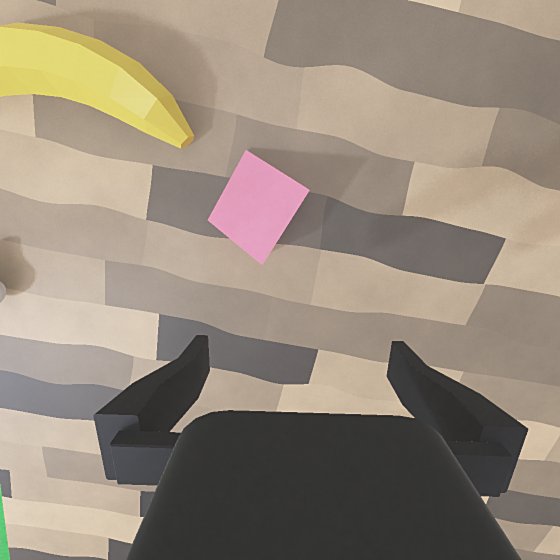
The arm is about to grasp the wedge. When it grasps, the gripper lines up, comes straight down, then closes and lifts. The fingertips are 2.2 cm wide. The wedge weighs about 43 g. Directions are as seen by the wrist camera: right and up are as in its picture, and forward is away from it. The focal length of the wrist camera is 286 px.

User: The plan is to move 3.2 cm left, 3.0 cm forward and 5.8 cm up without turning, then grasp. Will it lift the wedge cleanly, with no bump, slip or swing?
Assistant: No.
